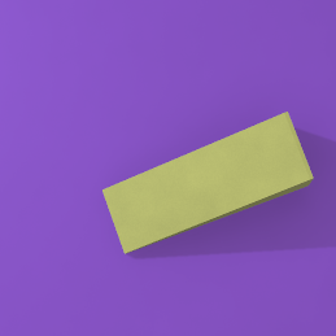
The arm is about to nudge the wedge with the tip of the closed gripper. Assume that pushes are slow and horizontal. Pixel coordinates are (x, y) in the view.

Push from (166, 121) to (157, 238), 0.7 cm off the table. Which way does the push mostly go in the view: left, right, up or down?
down

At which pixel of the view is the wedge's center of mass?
(230, 176)

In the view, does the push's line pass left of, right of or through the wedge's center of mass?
Left of it

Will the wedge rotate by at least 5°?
Yes.
